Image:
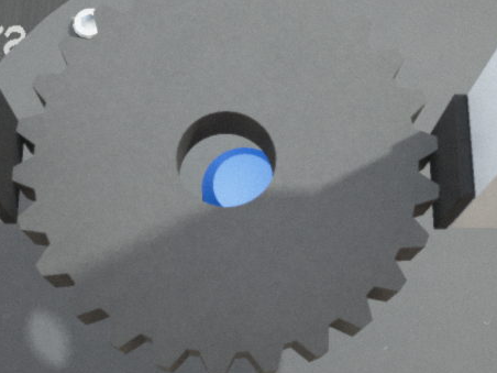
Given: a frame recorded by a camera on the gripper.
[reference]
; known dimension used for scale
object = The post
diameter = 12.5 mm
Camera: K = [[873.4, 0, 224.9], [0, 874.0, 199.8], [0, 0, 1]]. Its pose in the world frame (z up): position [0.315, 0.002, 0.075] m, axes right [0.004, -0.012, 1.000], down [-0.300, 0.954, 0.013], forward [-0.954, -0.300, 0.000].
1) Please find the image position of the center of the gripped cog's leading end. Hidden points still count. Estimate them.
(225, 178)

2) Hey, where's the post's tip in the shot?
(245, 184)

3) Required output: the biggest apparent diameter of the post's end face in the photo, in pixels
64

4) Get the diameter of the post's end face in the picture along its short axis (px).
61

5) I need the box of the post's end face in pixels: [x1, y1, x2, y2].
[213, 154, 277, 215]

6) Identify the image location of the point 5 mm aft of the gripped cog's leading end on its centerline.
(226, 167)

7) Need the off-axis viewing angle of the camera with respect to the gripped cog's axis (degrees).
16.7

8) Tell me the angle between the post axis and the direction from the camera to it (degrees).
18.6

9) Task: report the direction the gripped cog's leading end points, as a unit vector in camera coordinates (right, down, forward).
[0.00, 0.26, 0.96]

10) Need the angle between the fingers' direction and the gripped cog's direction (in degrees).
2.2

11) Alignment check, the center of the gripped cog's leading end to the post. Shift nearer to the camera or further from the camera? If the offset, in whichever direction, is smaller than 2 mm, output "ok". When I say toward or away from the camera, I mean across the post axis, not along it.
ok

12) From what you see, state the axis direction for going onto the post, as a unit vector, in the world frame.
[-1.00, 0.00, 0.00]

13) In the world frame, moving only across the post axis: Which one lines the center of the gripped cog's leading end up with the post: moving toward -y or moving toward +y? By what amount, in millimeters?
0.3 mm -y

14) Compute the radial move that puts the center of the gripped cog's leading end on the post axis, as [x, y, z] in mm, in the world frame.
[0.0, -0.3, 2.8]

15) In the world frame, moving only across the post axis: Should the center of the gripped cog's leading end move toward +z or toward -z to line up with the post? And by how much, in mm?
2.8 mm +z

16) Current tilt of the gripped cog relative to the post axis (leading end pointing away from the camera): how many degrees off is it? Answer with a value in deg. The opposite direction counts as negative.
+2.2

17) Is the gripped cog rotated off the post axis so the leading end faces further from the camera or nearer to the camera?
further
